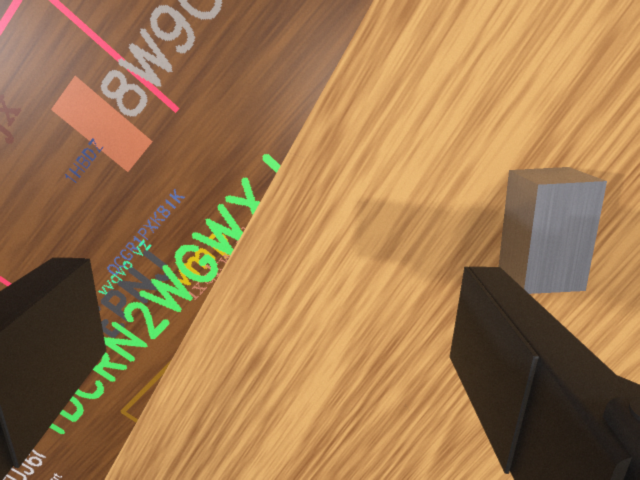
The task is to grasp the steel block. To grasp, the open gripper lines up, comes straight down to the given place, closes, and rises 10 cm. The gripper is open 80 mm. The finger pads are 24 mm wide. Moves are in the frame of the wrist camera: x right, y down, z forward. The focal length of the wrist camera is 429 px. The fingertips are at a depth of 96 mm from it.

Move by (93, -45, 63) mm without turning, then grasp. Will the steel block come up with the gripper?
Yes.

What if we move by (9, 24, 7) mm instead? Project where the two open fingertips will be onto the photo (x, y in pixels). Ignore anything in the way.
(151, 400) and (482, 405)

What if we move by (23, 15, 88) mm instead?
(259, 310) and (445, 314)

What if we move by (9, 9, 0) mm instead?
(140, 348) and (496, 354)

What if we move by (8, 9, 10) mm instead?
(152, 337) and (473, 343)

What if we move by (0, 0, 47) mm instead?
(170, 284) and (410, 289)

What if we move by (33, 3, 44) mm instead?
(270, 293) and (514, 298)
